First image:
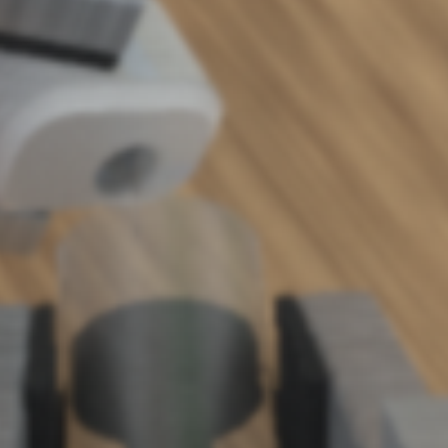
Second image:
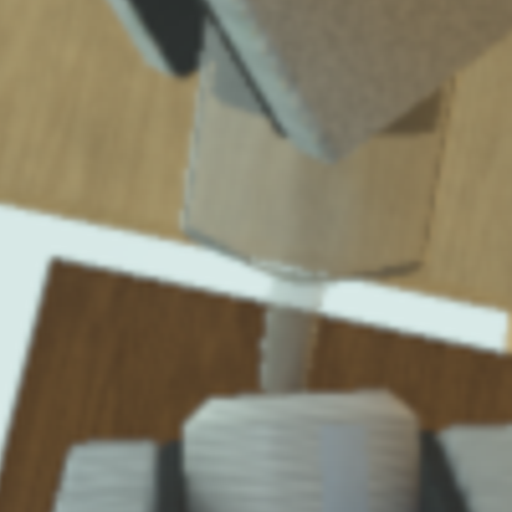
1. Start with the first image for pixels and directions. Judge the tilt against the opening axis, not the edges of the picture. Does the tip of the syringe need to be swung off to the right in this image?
No.
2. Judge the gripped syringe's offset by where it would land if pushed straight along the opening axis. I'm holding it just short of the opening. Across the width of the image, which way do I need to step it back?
To the left.
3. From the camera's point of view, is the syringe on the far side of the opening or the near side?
The near side
